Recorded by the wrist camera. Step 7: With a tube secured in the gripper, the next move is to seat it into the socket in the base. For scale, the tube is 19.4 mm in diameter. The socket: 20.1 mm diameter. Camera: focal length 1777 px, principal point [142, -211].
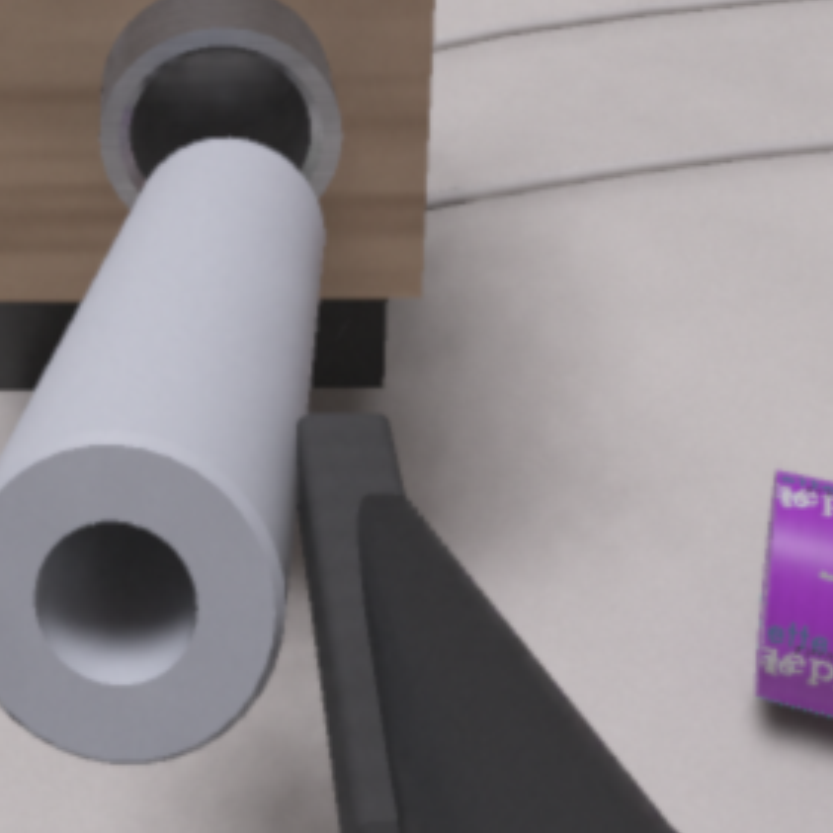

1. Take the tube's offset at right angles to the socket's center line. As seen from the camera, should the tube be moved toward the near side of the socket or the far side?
near

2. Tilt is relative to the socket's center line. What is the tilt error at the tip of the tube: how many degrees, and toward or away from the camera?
17.0° away from the camera

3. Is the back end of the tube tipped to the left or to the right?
left

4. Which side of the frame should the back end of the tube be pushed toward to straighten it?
Right

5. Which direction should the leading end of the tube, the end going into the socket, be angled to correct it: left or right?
left
